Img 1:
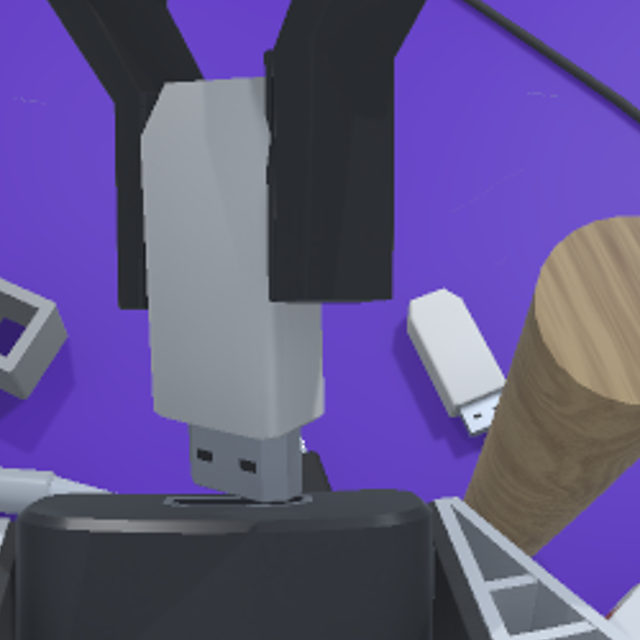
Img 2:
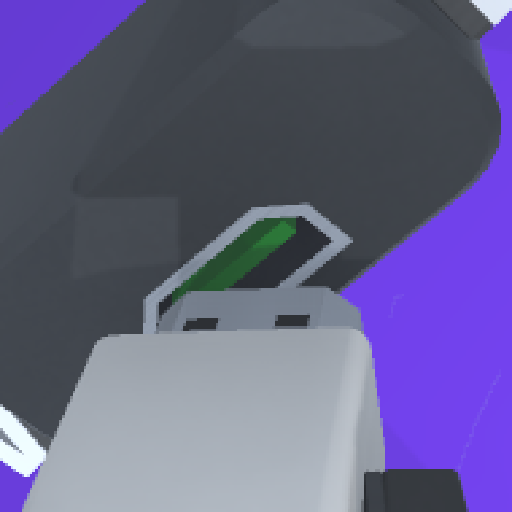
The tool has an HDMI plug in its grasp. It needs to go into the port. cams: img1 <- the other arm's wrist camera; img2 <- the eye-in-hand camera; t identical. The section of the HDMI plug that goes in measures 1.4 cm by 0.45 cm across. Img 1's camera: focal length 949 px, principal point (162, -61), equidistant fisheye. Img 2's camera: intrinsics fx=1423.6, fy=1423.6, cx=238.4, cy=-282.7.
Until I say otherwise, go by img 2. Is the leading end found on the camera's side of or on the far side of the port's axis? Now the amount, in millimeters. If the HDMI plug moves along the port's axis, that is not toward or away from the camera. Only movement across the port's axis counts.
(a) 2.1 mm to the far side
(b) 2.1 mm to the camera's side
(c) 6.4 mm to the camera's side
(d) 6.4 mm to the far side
a

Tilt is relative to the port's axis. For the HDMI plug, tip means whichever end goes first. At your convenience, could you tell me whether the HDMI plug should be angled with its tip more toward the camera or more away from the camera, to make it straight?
Toward

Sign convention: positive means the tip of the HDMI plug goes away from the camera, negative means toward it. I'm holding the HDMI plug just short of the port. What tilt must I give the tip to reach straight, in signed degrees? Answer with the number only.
-11.4

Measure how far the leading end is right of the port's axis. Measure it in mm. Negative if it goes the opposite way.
1.8

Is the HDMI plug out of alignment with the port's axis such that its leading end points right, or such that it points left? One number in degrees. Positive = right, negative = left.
10.0

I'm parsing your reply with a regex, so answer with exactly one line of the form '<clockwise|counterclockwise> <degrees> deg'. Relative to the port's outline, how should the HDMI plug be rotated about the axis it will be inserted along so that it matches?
counterclockwise 36.7 deg
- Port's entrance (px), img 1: (237, 501)
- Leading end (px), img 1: (239, 488)
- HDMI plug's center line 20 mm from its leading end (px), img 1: (233, 324)
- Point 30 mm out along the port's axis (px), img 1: (234, 243)
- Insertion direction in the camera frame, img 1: [0.00, 0.91, -0.42]
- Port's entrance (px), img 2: (233, 281)
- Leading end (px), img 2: (260, 317)
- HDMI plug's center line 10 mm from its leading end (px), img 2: (236, 409)
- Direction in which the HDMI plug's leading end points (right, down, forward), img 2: [0.16, -0.16, 0.97]
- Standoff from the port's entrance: 1.2 mm
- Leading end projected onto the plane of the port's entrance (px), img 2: (260, 304)
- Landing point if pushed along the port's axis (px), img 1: (240, 498)

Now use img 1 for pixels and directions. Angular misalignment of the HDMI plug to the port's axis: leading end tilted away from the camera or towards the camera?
Away

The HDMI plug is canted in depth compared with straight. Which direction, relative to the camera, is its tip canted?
Away from the camera

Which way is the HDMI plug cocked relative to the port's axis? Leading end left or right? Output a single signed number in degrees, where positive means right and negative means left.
1.3

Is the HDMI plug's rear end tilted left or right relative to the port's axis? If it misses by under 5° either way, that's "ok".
ok
